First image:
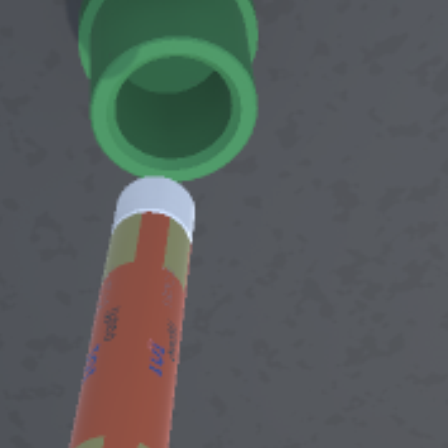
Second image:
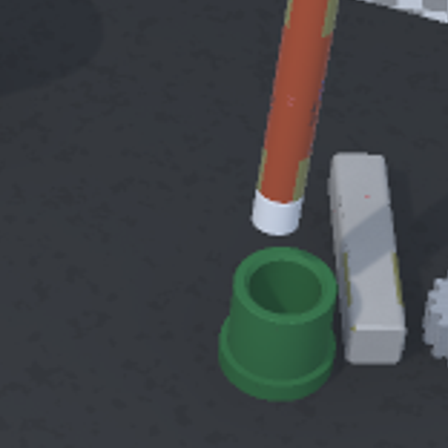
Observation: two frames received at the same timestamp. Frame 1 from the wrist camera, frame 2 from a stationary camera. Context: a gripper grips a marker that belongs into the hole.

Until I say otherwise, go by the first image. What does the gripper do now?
Tilt the marker's back end 6° to the right and 5° away from the viewer, pivoting on its leading end. Shift the marker 4 mm to the right and 4 mm toward the viewer. Then slide it straight in.
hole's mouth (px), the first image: (173, 113)
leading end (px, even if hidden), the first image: (156, 207)
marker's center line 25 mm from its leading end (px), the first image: (142, 299)
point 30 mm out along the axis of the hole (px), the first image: (182, 224)
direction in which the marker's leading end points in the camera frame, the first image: [0.12, -0.64, 0.76]
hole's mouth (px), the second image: (285, 283)
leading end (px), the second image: (274, 223)
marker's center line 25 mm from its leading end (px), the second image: (288, 145)
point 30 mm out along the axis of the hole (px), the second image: (296, 203)
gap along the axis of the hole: 20 mm
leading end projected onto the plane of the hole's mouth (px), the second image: (267, 276)
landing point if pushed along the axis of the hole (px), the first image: (152, 134)
